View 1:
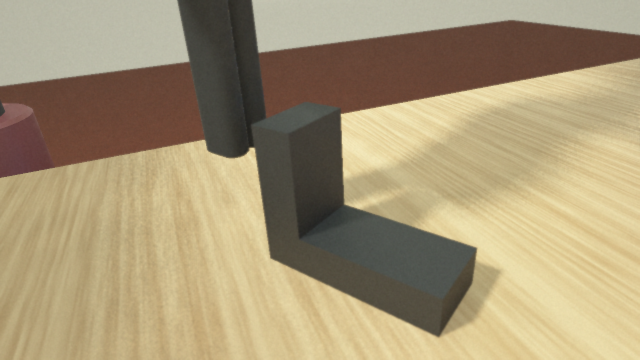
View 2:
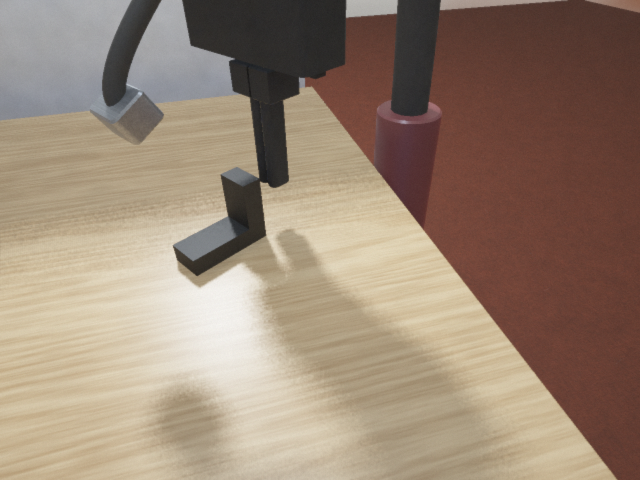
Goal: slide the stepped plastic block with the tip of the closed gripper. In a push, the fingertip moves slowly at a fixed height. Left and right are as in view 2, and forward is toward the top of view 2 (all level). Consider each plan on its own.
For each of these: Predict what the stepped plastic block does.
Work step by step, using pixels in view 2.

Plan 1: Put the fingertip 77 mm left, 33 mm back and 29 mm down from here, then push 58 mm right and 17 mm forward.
Center of mass: (229, 224)
Path: (191, 227) to (256, 216)
Looking along the push, its line passes 17 mm left of the center of mass.
Pushing on the left turns it clockwise.
Answer: It slides, and turns clockwise by about 15° (seen from above).

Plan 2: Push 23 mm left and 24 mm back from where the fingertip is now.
Center of mass: (229, 224)
Path: (274, 180) to (246, 194)
The line of the push goes through the center of mass.
That leaves almost no lever to turn it.
Answer: It slides along with almost no turn.

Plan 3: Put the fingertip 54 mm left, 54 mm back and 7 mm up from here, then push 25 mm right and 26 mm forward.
Center of mass: (229, 224)
Path: (204, 207) to (238, 190)
Looking along the push, its line passes 1 mm left of the center of mass.
That leaves almost no lever to turn it.
Answer: It slides along with almost no turn.

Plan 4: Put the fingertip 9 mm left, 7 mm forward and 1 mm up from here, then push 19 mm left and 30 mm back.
Center of mass: (229, 224)
Path: (265, 176) to (241, 193)
The line of the push goes through the center of mass.
That leaves almost no lever to turn it.
Answer: It slides along with almost no turn.

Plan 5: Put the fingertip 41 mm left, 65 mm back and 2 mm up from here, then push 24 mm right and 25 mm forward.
Center of mass: (229, 224)
Path: (218, 219) to (251, 202)
Looking along the push, its line passes 16 mm right of the center of mass.
Pushing on the right turns it counterclockwise.
Answer: It slides, and turns counterclockwise by about 15° (seen from above).
